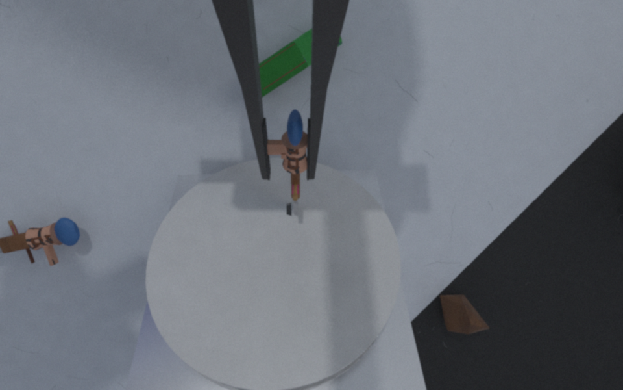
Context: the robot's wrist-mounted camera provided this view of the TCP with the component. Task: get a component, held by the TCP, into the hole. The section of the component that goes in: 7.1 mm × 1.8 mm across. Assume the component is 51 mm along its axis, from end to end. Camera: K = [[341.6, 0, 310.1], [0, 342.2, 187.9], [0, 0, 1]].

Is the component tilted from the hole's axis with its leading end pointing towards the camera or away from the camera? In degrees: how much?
6° towards
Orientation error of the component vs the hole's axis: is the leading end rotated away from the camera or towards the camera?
towards
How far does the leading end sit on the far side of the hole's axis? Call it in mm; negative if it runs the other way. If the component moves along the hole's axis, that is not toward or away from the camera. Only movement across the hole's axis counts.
-0.9
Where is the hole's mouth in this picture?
[288, 209]
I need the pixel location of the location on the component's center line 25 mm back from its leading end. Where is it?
[295, 169]
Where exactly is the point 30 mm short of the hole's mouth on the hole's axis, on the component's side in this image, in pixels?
[287, 164]
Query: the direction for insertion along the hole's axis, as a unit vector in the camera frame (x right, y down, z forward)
[-0.02, 0.62, 0.78]
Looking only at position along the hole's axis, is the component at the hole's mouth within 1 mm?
yes
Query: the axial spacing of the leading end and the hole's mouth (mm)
0.5
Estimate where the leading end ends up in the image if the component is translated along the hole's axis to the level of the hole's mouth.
[295, 210]
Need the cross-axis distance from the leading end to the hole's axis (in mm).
3.3
